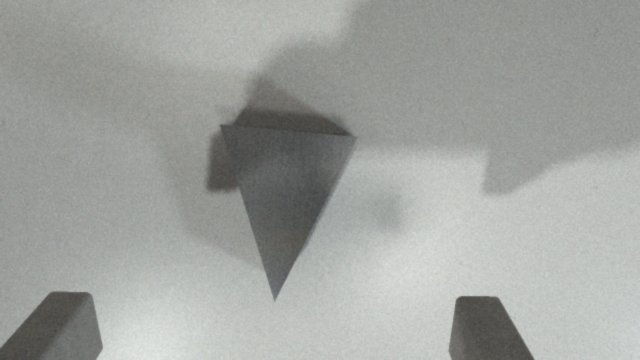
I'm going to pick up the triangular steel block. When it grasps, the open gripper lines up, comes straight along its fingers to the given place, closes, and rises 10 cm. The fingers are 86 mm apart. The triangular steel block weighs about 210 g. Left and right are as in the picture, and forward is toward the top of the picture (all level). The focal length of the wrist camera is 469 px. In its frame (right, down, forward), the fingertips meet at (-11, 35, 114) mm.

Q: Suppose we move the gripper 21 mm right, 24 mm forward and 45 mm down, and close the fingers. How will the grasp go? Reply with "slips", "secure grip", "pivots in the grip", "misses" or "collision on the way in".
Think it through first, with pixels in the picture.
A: Open fingertips: (220, 196) and (478, 199)
Their height above the table: 13 mm
Way in: clear.
The fingers overlap it by 11 mm from their tips.
Width at the pads: 32 mm
Once gripped, the pads press on it about 20° from head-on.
Weight: about 210 g
Center of mass: (286, 185)
The pads can hold that.
Answer: secure grip

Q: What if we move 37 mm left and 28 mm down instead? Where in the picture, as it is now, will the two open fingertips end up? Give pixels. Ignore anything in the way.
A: (20, 282) and (304, 285)

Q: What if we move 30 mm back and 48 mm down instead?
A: (167, 345) and (410, 347)
